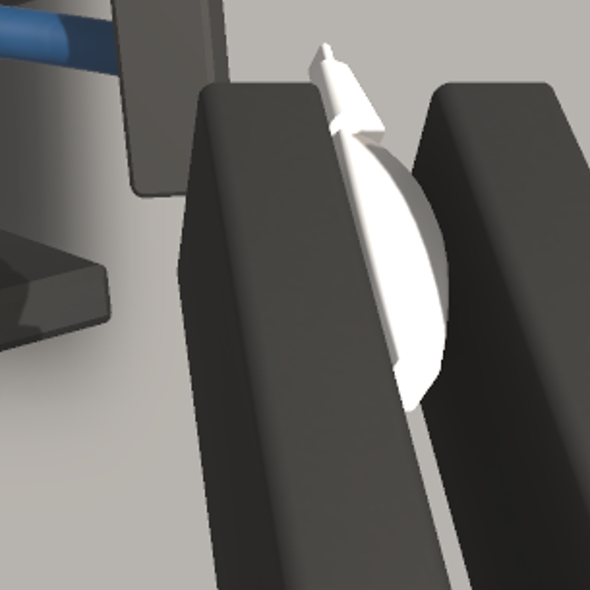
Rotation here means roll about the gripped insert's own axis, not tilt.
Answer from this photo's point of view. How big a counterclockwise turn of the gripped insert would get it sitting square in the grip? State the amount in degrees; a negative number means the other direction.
18.2

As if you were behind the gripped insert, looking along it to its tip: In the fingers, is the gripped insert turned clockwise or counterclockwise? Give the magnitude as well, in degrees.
18.2° clockwise

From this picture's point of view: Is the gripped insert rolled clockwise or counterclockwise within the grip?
clockwise
